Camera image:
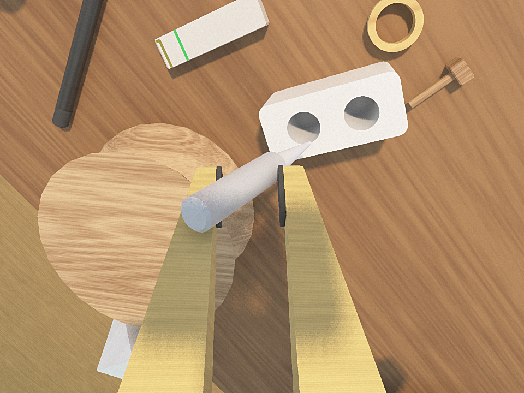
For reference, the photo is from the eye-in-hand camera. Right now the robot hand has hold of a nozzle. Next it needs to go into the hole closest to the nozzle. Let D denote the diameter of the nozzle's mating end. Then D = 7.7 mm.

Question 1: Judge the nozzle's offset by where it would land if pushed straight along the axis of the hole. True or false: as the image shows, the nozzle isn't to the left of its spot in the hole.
True
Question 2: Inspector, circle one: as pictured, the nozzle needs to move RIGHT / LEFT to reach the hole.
Left
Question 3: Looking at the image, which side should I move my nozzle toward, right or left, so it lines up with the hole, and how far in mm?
Left, 4.2 mm
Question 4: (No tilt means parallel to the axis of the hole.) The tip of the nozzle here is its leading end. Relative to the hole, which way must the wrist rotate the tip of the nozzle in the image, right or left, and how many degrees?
Left, 21 degrees
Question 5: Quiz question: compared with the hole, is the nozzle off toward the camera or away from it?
Toward it
